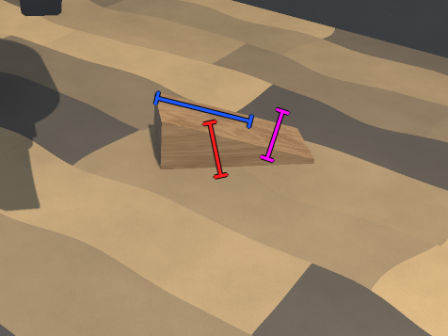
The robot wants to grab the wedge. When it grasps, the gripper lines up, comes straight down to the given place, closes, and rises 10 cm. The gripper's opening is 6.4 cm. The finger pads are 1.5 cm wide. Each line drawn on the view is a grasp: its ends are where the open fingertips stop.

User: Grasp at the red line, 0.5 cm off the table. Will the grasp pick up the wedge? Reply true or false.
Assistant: true
